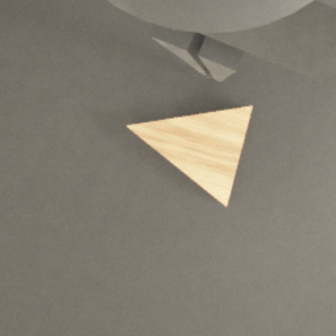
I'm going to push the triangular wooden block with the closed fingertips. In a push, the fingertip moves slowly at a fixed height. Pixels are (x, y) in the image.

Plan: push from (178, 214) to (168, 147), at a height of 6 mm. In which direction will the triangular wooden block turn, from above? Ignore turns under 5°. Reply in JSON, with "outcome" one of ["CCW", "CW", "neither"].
{"outcome": "CW"}
